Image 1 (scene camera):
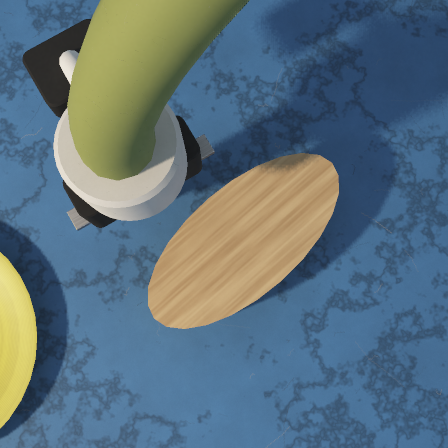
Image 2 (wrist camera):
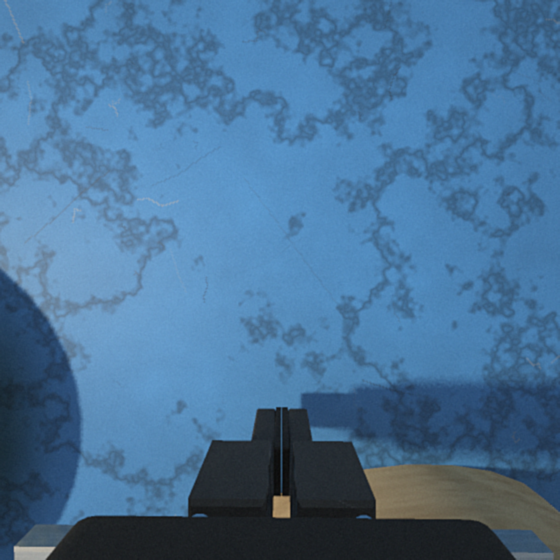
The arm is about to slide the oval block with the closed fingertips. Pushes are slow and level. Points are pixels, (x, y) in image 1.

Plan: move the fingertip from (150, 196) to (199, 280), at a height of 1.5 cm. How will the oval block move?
It slides, and turns counterclockwise by about 30° (seen from above).
